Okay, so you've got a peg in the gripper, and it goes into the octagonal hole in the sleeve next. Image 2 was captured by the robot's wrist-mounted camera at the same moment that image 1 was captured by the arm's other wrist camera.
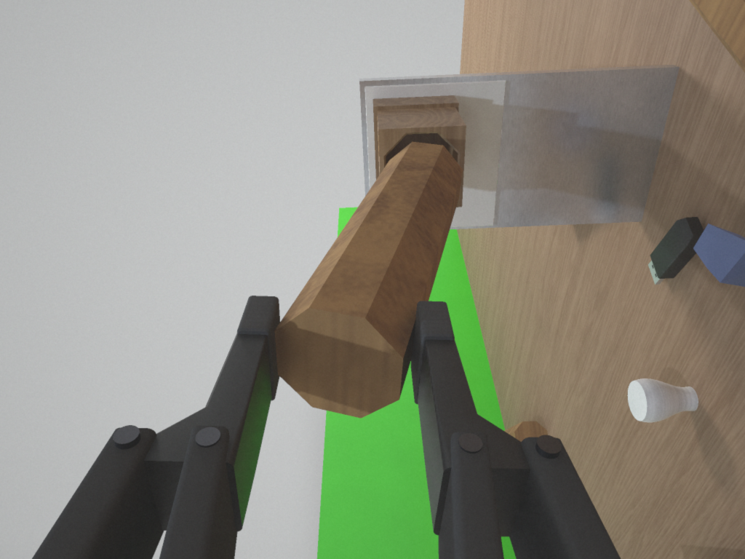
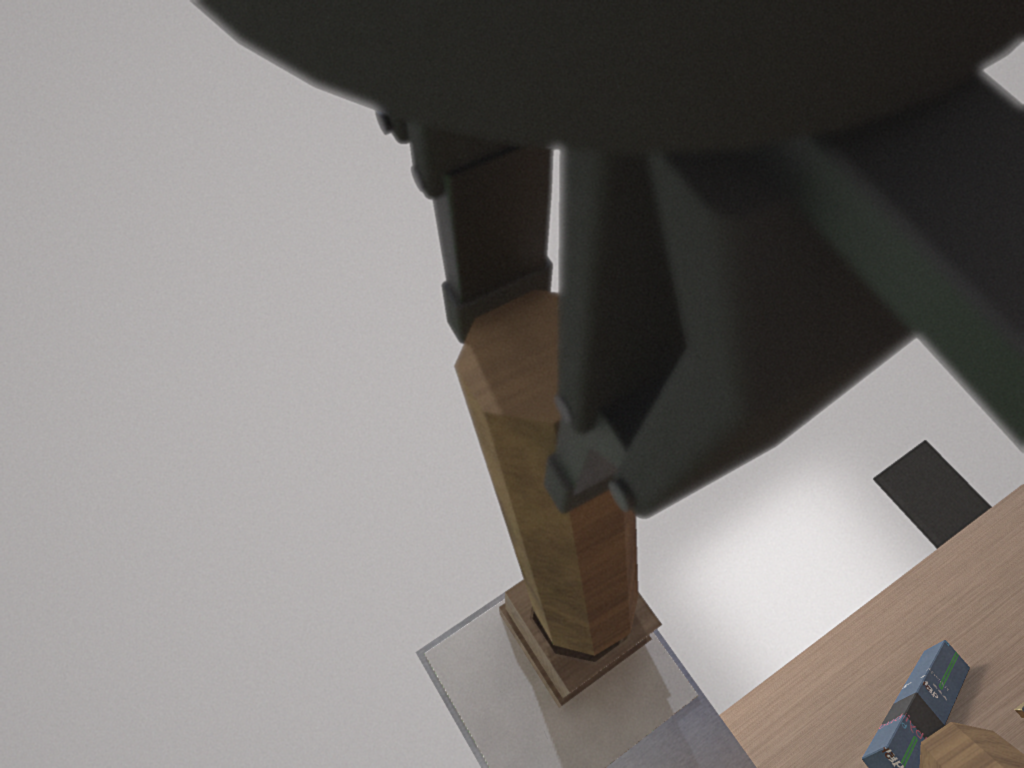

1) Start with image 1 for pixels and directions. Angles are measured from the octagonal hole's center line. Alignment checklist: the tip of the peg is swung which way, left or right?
right
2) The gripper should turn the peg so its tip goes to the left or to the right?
So the tip goes to the left.
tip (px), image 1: [424, 179]
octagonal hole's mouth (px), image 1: [421, 169]
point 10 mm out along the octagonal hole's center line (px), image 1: [423, 176]
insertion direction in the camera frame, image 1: [-0.01, -0.52, 0.86]
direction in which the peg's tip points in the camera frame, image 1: [0.25, -0.52, 0.82]
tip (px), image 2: [585, 602]
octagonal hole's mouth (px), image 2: [582, 608]
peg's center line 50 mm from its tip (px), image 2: [574, 538]
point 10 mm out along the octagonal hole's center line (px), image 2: [585, 603]
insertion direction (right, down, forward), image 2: [0.00, 0.44, 0.90]
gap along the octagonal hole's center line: 13.0 mm
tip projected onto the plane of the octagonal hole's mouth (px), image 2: [582, 608]
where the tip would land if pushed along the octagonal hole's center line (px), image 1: [421, 170]
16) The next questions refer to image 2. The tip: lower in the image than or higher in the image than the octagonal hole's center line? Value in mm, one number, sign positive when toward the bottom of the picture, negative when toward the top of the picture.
0.1
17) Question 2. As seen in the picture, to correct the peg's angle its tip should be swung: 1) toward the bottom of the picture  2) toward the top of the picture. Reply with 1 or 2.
2
